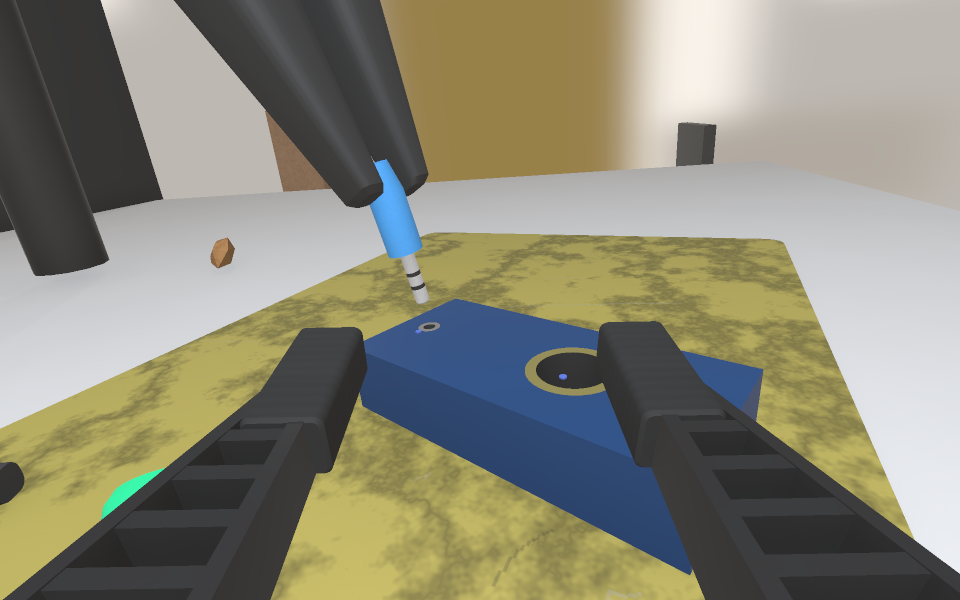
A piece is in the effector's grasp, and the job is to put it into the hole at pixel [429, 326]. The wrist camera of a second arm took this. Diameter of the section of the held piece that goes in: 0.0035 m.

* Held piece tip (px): (423, 302)
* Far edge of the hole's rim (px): (429, 324)
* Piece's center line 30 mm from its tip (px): (382, 186)
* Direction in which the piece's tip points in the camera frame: [0.26, 0.88, 0.39]
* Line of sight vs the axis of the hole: 67 deg
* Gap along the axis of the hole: 21.3 mm
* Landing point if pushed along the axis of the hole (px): (433, 375)
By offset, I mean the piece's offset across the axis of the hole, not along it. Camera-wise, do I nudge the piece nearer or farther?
farther
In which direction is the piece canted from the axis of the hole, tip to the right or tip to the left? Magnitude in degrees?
Right, 11 deg
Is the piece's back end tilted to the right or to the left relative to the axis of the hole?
Left
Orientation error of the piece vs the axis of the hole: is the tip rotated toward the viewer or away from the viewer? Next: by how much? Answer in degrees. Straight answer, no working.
Away, 2 deg
